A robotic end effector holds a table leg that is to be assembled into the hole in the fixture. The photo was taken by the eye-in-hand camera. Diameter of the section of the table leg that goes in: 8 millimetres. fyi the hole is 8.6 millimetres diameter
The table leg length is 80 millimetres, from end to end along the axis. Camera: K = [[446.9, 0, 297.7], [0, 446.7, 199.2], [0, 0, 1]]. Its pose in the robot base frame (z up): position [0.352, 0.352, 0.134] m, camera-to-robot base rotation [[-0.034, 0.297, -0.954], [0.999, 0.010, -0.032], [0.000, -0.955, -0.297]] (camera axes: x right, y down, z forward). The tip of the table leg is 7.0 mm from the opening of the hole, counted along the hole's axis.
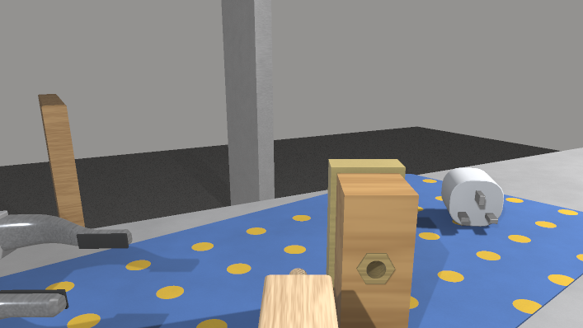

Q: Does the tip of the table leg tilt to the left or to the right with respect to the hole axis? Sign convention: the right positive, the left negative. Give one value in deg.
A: 0
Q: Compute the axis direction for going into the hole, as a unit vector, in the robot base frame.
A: [-1.00, -0.03, 0.00]
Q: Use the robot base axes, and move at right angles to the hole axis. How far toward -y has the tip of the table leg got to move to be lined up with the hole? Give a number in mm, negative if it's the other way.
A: -33.9
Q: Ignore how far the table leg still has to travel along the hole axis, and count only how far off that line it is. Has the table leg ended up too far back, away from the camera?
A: No
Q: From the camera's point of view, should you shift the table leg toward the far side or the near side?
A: The far side
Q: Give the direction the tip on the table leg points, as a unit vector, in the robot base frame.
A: [-1.00, -0.03, 0.03]
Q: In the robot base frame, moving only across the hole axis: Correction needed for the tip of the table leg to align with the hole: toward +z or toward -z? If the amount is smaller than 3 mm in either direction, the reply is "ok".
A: ok
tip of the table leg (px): [298, 276]
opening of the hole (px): [376, 269]
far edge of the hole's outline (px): [377, 278]
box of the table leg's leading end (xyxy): [289, 267, 307, 284]
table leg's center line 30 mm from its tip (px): [298, 317]
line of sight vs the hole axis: 28°
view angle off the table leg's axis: 29°
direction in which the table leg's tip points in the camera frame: [0.00, -0.32, 0.95]
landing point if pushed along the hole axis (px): [298, 268]
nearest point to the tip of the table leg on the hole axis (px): [379, 277]
